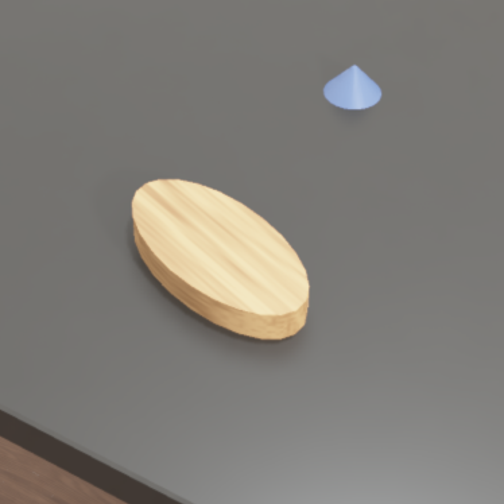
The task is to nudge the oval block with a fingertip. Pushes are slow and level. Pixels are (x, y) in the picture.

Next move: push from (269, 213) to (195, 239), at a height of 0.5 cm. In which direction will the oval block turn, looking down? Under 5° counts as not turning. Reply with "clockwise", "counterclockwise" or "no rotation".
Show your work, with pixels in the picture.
In the picture, it goes mostly left.
The center of mass is at (217, 255). Projected to the push's height, it's at (217, 260).
The push's line passes above the center of mass.
Pushing left, above the center of mass, turns it counterclockwise.
Answer: counterclockwise
